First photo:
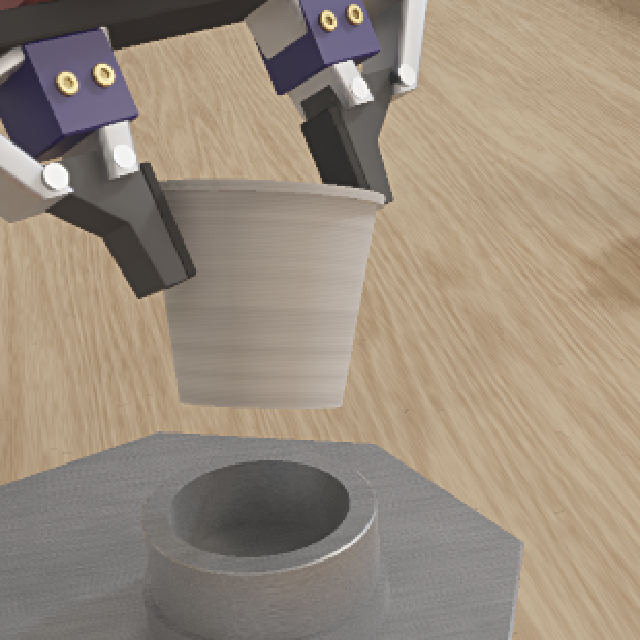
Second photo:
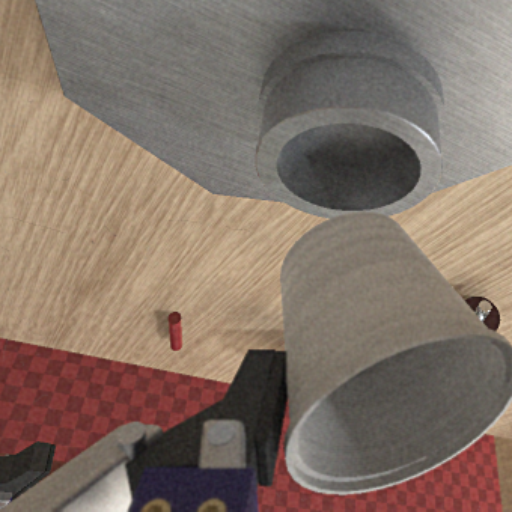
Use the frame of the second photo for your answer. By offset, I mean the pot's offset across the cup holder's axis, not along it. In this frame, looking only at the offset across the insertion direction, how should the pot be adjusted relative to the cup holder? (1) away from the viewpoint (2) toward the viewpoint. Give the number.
2

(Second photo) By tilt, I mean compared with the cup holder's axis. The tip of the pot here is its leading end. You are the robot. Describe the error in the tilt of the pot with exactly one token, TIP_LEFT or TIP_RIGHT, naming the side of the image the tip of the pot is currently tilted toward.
TIP_LEFT

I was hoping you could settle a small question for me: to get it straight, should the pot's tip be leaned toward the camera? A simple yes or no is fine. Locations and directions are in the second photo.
Yes

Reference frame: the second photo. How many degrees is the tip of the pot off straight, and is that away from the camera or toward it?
16°, away from the camera
